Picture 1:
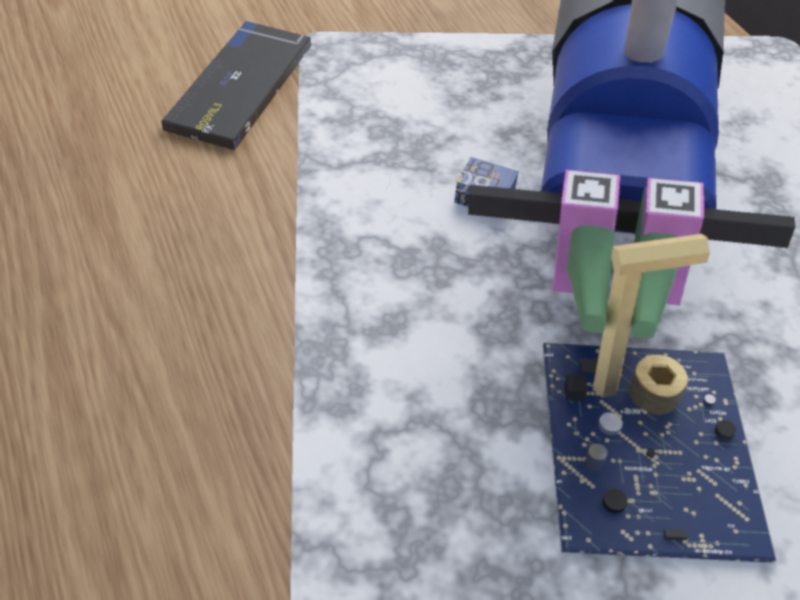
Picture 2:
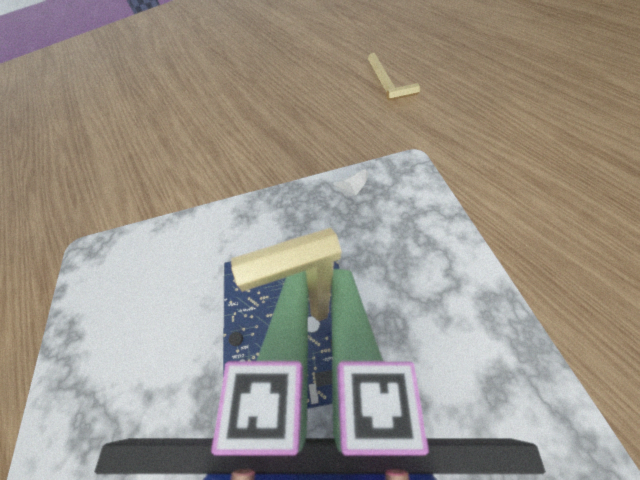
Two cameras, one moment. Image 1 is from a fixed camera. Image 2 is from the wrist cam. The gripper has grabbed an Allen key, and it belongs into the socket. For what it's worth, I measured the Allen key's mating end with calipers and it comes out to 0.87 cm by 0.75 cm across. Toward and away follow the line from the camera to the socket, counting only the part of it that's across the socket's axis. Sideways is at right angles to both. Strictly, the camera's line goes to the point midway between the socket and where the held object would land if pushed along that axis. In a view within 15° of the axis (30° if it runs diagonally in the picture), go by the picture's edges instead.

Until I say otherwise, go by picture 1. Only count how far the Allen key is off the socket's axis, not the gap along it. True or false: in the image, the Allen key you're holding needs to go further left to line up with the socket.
False
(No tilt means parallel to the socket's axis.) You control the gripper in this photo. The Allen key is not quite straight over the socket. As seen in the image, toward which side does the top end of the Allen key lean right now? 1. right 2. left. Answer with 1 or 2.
2
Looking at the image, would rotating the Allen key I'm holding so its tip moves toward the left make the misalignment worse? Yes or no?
No
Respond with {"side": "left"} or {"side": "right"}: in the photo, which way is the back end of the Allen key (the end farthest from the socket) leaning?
{"side": "left"}
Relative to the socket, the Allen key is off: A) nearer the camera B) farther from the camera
A
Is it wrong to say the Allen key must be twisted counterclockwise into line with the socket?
Yes
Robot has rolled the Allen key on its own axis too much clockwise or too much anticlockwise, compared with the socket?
anticlockwise
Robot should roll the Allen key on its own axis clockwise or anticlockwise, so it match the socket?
clockwise
